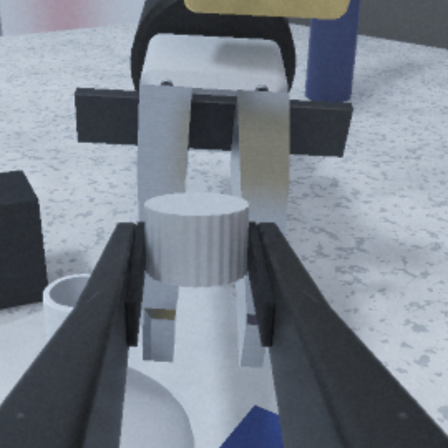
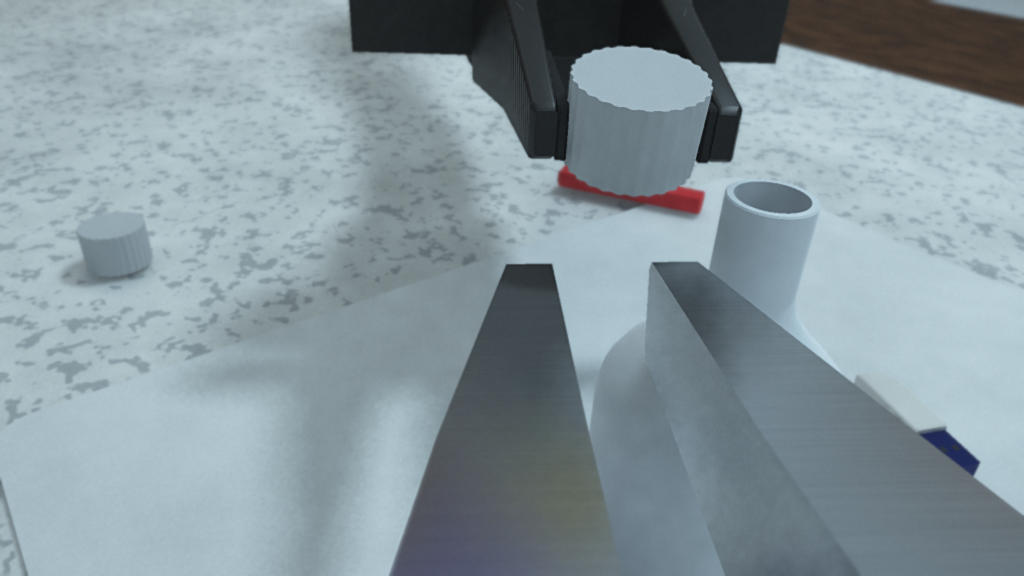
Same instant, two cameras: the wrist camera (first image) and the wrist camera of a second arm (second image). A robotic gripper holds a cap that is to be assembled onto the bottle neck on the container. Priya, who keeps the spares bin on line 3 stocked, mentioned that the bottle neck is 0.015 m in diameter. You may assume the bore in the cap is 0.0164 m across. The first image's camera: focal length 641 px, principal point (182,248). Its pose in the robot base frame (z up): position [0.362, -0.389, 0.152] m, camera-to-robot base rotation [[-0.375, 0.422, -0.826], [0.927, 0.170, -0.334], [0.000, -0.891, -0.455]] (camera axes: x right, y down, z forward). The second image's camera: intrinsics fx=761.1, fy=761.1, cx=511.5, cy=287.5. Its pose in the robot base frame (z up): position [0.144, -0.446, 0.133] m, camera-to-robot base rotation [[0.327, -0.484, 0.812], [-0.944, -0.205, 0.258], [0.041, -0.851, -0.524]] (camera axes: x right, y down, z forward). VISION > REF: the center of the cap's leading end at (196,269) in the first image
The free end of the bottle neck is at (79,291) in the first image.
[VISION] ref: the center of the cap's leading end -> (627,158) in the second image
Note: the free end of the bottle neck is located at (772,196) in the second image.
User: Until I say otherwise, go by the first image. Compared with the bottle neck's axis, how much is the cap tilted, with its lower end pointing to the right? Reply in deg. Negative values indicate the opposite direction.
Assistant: -1

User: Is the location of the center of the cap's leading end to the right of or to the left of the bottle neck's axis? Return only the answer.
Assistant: right

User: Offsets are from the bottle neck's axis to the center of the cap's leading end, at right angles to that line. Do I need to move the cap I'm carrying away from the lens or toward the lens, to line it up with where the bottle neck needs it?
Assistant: I need to move it away from the lens.

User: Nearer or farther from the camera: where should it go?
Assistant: farther

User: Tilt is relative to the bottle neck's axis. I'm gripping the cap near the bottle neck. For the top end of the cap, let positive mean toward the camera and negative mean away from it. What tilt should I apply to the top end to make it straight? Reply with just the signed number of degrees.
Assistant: 10

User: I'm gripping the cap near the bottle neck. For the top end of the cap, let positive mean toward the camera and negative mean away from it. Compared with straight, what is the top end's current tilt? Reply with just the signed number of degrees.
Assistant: -10
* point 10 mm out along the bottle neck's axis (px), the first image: (75,248)
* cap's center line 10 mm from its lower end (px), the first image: (196,222)
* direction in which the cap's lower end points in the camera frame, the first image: [0.00, 0.96, 0.29]
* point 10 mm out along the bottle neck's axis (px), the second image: (786,137)
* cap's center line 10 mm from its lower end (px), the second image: (637,100)
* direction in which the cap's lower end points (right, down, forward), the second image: [-0.05, 0.75, 0.66]
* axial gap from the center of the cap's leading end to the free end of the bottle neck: 5.6 mm
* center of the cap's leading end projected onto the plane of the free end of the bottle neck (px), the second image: (622,191)
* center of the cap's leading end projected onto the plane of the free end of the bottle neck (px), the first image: (196,293)

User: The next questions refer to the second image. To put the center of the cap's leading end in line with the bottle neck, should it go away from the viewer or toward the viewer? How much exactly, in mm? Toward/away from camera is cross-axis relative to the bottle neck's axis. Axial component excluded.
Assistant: away, 6.8 mm
